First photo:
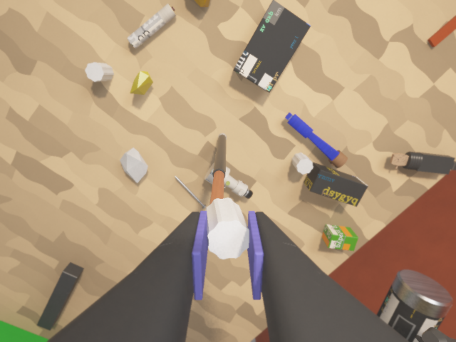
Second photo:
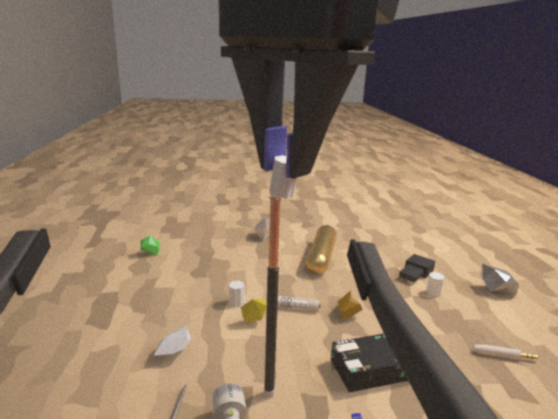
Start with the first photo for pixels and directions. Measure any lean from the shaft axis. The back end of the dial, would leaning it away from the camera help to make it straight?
Yes
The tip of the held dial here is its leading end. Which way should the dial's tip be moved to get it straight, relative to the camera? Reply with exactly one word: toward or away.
toward
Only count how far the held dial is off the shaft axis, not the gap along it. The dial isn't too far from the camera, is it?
No, it isn't.
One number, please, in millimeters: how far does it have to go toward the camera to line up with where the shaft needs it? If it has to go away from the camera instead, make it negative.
-1.7 mm
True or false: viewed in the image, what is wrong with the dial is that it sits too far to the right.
True
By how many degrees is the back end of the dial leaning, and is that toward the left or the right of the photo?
6.7°, toward the right.
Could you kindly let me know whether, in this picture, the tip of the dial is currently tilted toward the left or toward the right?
The tip is tilted toward the left.
